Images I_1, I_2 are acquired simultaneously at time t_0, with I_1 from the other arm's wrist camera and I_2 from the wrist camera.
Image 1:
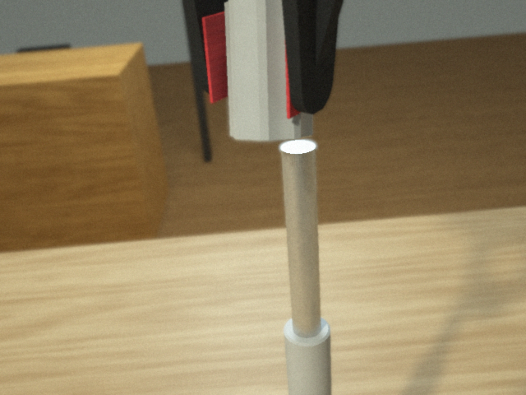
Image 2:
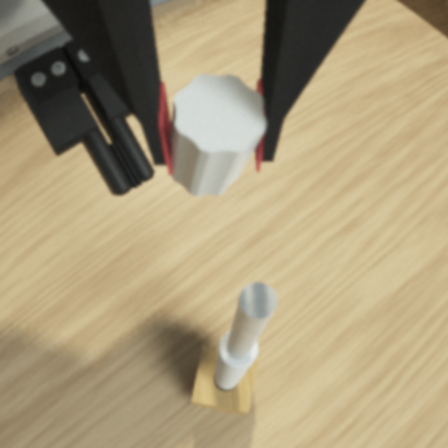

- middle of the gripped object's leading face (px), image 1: (271, 136)
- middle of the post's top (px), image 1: (298, 146)
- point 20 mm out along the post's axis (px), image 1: (293, 58)
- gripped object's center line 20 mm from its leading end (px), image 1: (268, 14)
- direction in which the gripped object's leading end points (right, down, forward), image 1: [0.03, 0.97, 0.24]
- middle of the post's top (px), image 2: (258, 300)
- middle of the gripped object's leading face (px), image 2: (204, 163)
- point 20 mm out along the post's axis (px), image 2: (272, 264)
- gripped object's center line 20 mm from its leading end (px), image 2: (218, 117)
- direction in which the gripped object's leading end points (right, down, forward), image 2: [-0.13, 0.04, 0.99]
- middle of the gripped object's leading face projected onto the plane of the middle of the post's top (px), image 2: (204, 196)
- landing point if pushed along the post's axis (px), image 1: (276, 202)
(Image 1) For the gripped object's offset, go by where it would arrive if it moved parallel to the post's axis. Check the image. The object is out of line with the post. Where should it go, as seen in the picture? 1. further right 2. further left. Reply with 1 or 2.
1
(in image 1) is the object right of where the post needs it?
no
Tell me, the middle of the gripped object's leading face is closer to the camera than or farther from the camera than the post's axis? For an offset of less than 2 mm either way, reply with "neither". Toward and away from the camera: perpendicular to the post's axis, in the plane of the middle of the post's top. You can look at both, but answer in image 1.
closer
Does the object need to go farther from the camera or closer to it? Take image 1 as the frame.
Farther from the camera, by 26.2 mm.
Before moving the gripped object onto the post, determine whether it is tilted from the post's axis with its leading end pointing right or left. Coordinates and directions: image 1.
left
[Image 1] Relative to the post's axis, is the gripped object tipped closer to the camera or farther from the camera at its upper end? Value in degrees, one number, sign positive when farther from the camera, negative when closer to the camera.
14
